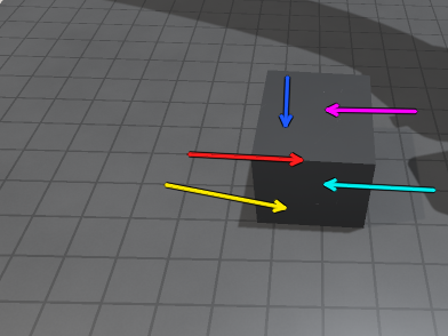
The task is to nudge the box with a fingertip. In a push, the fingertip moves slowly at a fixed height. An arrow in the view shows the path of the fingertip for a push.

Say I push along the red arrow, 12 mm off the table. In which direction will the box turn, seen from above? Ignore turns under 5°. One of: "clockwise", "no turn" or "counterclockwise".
no turn

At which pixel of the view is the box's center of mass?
[314, 147]

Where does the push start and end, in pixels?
From [189, 154] to [300, 160]
